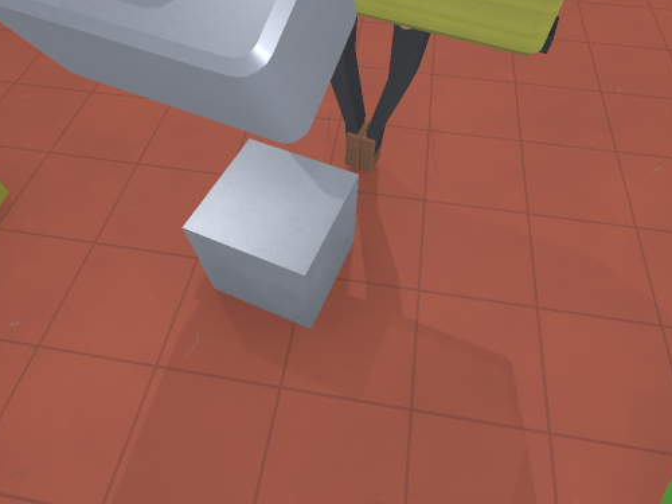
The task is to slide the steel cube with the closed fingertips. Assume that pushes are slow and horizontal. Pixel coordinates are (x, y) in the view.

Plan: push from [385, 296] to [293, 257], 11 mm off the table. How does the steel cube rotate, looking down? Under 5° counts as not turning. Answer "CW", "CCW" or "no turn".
no turn
